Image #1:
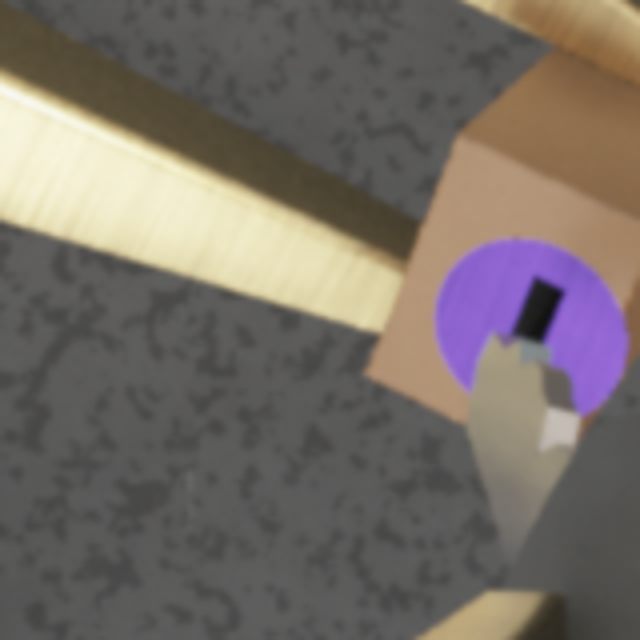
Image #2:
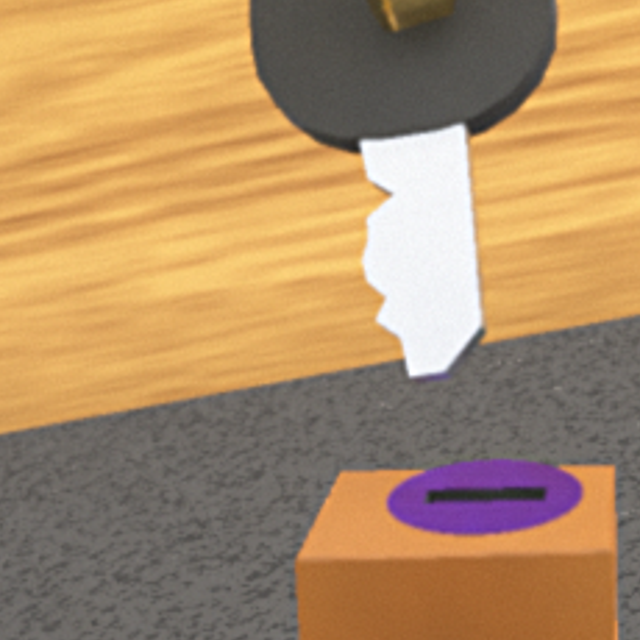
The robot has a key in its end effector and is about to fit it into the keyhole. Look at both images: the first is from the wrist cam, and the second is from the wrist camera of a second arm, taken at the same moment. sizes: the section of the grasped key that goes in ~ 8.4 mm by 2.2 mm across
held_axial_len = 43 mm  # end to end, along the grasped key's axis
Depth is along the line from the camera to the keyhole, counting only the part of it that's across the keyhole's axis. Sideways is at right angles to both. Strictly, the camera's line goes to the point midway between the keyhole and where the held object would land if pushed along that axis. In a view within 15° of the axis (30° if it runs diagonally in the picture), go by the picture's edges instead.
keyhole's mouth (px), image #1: (530, 331)
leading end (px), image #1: (499, 350)
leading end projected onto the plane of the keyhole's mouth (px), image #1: (550, 290)
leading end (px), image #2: (430, 377)
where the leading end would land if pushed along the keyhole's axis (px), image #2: (434, 495)
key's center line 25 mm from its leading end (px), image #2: (409, 73)
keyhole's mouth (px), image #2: (486, 495)
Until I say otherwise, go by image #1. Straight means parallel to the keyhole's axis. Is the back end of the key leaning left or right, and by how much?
Right, 30°
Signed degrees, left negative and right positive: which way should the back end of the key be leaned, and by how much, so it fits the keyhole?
-30°
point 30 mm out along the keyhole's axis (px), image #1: (334, 568)
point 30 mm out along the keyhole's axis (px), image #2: (473, 92)
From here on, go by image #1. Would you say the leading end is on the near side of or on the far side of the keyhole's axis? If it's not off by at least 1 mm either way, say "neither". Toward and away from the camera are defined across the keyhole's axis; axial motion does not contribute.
near side
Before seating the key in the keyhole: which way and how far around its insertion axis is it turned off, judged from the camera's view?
clockwise 6°
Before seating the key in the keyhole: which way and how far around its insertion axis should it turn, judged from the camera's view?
counterclockwise 6°
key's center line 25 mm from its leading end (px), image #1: (583, 587)
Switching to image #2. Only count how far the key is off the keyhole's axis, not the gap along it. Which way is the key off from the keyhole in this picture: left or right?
left
